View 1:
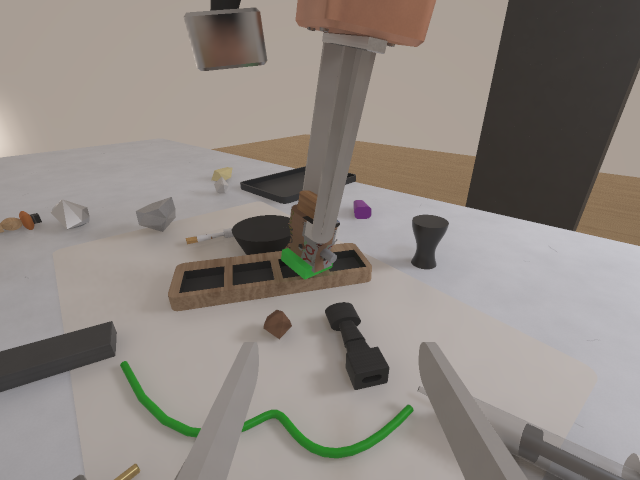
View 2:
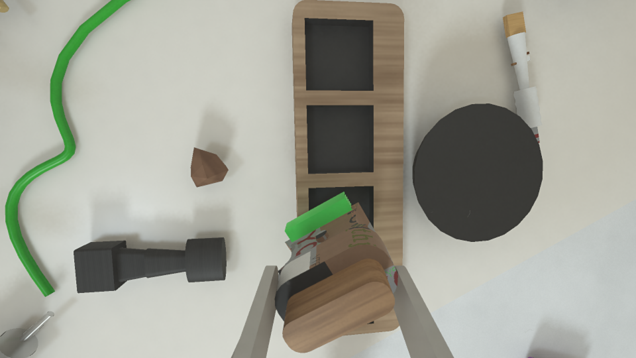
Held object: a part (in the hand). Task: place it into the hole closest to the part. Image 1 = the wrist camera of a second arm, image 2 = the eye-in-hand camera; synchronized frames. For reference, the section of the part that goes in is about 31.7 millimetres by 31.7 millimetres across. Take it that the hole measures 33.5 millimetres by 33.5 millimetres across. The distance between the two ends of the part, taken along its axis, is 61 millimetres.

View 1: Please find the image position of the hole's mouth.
x=299, y=265
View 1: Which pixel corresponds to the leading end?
x=306, y=264
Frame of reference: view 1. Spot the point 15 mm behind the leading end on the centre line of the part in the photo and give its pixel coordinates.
x=309, y=250
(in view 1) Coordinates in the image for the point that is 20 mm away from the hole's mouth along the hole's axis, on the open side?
x=298, y=245
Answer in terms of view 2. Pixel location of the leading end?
x=331, y=232
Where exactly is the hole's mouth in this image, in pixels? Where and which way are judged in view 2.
x=341, y=219
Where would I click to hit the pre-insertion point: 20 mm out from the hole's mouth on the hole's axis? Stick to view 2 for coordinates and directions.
x=350, y=229
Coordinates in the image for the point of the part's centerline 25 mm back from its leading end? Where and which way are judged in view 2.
x=333, y=257
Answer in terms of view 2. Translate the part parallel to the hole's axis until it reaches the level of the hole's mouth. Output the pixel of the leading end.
x=329, y=230
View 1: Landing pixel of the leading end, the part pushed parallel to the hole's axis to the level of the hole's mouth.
x=306, y=268
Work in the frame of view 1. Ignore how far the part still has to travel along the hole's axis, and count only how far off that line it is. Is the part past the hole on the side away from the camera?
No
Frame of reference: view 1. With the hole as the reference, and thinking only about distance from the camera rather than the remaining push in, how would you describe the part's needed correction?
Further from the camera
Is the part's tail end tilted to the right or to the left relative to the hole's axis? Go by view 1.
Right
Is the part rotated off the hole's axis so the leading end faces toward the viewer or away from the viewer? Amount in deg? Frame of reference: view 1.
6° away
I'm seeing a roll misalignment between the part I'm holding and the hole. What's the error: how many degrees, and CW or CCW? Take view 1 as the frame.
30° CCW
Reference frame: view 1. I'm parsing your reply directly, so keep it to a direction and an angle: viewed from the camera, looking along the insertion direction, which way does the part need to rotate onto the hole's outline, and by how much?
clockwise 30°
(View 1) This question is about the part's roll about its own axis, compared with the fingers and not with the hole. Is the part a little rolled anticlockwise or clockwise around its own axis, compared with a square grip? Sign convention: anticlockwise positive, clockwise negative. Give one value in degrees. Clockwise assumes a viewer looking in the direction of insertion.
30
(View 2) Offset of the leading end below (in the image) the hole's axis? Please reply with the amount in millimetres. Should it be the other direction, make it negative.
5.5
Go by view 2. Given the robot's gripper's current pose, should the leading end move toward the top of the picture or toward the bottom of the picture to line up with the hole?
Up
